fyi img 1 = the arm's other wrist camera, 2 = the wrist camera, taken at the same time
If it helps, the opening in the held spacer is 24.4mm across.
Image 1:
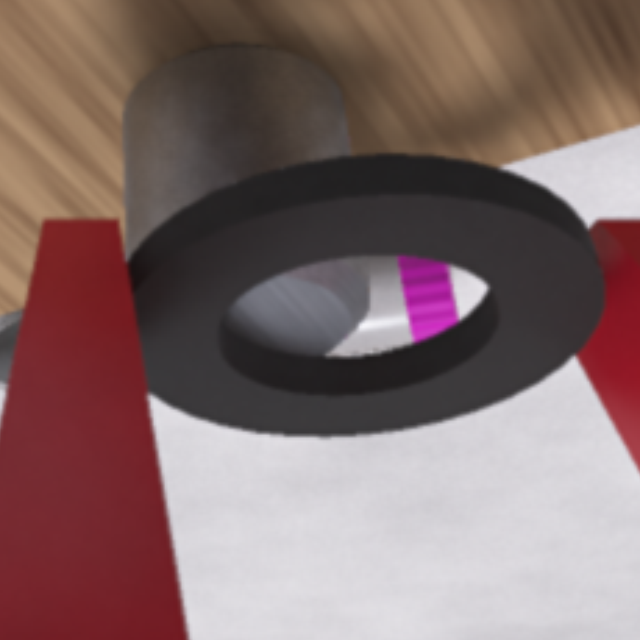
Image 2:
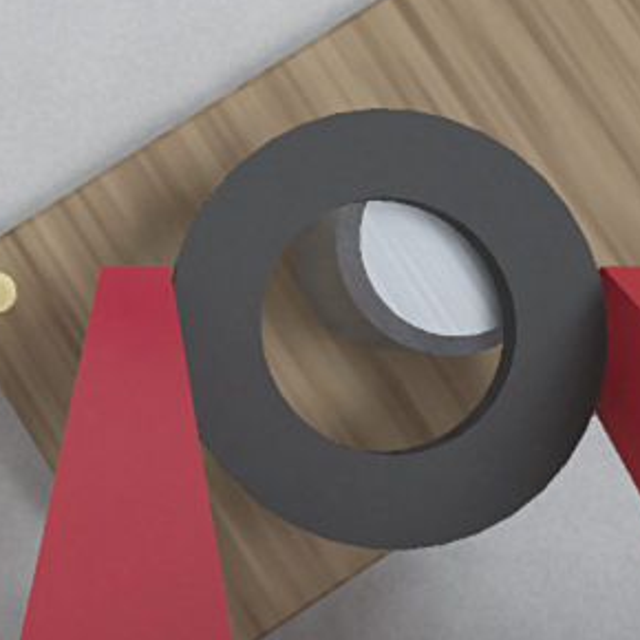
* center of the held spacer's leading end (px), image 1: (350, 289)
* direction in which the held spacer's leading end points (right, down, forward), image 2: [0.00, 0.12, 0.99]
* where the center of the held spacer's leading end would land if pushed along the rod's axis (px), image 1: (349, 283)
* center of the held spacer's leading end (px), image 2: (379, 324)
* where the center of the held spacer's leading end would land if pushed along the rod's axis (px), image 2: (377, 324)
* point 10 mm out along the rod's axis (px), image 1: (257, 425)
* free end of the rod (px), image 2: (453, 240)
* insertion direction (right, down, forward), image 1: [0.03, -0.78, 0.63]
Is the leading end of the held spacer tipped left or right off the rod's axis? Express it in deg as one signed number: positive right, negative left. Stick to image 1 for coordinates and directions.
-1.5
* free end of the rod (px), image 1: (249, 327)
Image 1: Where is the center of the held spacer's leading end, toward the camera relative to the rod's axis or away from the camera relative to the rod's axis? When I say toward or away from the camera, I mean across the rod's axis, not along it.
toward
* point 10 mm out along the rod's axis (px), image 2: (486, 235)
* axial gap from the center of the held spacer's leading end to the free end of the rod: 1 mm
